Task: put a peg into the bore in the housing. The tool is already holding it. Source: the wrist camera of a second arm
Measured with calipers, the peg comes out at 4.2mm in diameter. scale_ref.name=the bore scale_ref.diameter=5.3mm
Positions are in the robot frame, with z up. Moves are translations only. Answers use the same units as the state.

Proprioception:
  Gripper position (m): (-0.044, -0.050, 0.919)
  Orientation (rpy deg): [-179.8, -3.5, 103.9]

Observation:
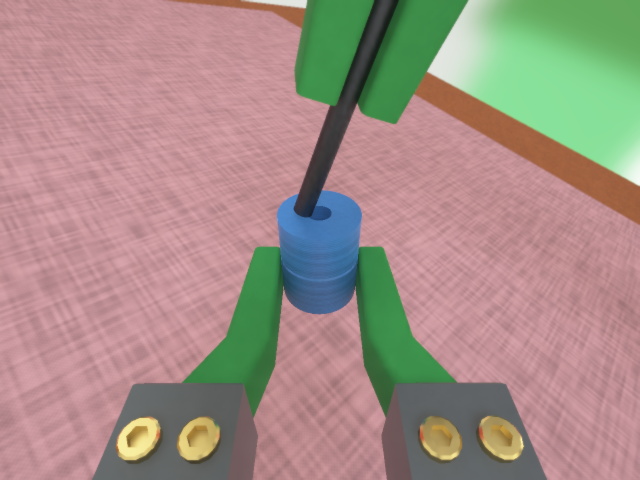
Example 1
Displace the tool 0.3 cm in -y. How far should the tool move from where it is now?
(0.000, -0.003, 0.000)
